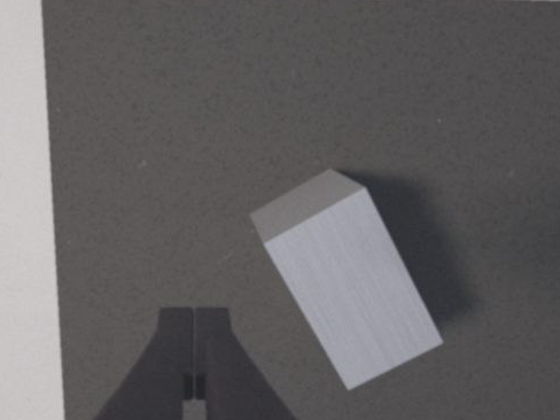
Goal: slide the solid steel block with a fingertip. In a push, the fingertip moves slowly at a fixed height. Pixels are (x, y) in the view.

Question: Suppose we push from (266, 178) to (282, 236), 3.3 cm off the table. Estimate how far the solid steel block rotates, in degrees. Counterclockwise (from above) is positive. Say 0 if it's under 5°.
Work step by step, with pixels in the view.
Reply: In the view, it goes mostly down.
The center of mass is at (338, 273).
The push's line passes left of the center of mass.
Pushing down, left of the center of mass, turns it counterclockwise.
Answer: 7
